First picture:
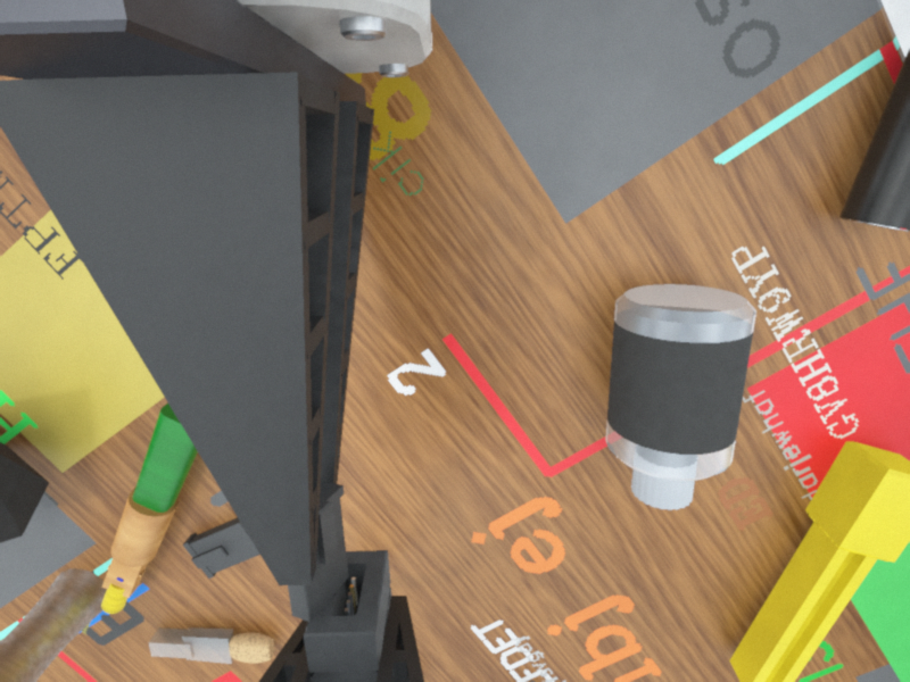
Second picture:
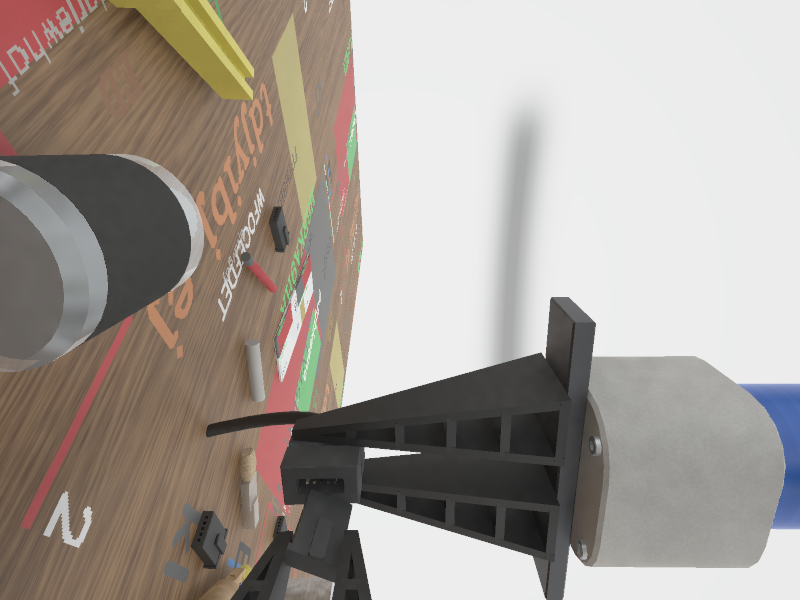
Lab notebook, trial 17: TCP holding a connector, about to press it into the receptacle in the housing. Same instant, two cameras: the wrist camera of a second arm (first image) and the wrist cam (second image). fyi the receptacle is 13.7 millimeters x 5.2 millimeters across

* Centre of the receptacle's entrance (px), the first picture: (349, 587)
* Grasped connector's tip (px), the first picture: (321, 595)
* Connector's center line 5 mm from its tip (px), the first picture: (319, 575)
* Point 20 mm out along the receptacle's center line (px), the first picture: (339, 507)
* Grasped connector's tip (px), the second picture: (329, 501)
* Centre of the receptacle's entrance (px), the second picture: (320, 486)
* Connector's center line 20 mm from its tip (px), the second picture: (313, 561)
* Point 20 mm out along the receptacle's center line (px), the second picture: (307, 542)
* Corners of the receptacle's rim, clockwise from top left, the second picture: (295, 479), (343, 478), (344, 493), (297, 494)
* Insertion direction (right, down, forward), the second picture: [0.00, -0.31, 0.95]
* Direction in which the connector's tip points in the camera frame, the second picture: [0.06, -0.31, 0.95]
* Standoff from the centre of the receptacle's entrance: 0.5 mm
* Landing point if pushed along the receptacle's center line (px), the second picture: (329, 500)
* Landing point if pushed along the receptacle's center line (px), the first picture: (322, 598)
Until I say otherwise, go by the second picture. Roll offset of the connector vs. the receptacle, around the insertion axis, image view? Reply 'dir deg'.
cw 23.6
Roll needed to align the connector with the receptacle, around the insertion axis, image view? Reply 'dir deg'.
ccw 23.6
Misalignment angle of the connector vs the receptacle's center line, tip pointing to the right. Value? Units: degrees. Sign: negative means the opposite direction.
3.4
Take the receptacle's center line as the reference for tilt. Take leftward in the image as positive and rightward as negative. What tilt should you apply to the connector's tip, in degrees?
3.4°
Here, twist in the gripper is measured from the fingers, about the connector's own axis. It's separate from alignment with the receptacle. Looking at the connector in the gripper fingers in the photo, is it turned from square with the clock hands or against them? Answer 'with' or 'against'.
with
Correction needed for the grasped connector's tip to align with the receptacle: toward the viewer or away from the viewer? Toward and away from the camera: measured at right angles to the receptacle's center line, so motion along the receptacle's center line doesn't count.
Toward
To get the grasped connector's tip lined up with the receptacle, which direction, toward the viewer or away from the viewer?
Toward
